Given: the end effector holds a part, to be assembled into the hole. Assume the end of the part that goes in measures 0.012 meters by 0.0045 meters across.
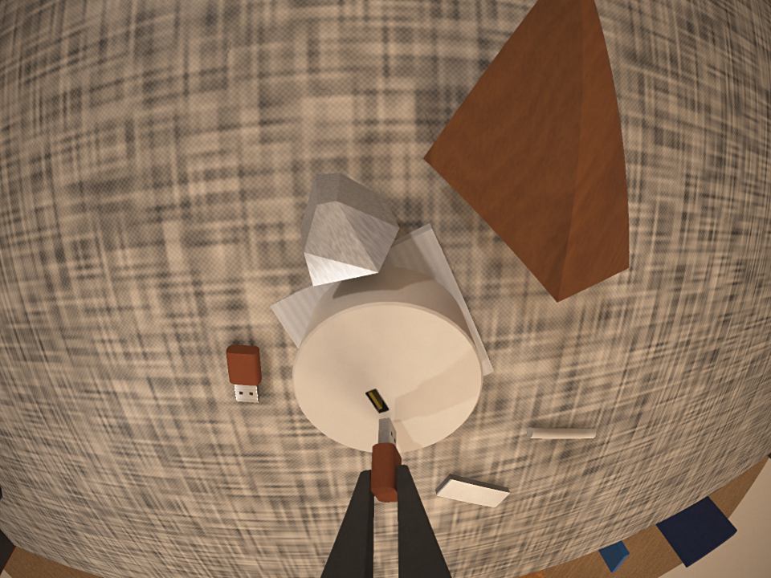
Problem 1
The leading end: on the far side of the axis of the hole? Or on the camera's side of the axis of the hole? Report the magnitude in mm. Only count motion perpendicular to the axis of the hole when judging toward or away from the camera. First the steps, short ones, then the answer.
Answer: Leading end at (387, 425), hole at (377, 401)
Gap along the axis ≈ 5.3 mm
Pushed straight in, it lands at (387, 416)
Its miss has a component of 15.4 px away from the camera
Scale that way ≈ 1.83 px/mm
Offset = 15.4 / 1.83 = 8.4 mm
Final answer: far side, 8.4 mm
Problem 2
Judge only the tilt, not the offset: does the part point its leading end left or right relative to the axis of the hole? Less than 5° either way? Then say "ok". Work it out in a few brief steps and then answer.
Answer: Leading end at (387, 425)
30 mm back along its center line: (386, 495)
If it were straight, that would be at (388, 484)
The difference has a component of 1.6 px left
At about 2.88 px/mm, that's 1.6 / 2.88 = 0.6 mm
Its rear end leans asin(0.6 / 30) = 1° that way, so its leading end points right
Final answer: ok
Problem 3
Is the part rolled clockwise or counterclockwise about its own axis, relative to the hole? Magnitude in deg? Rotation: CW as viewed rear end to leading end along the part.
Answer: clockwise, 13°
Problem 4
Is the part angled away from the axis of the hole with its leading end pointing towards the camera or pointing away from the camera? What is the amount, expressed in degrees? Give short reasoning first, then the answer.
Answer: Leading end at (387, 425)
30 mm back along its center line: (386, 495)
If it were straight, that would be at (388, 484)
The difference has a component of 13.1 px away from the camera
At about 1.63 px/mm, that's 13.1 / 1.63 = 8.0 mm
Its rear end leans asin(8.0 / 30) = 15° that way, so its leading end points towards the camera
Final answer: towards, 15°
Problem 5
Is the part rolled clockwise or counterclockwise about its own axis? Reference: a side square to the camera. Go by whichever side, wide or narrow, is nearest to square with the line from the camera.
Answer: counterclockwise
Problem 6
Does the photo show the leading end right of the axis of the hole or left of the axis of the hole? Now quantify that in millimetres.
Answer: right, 4.3 mm
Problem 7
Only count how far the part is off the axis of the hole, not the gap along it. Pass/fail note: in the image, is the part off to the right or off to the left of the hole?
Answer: Off to the right
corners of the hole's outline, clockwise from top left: (364, 392), (375, 388), (389, 409), (378, 413)
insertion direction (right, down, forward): [0.00, -0.39, 0.92]
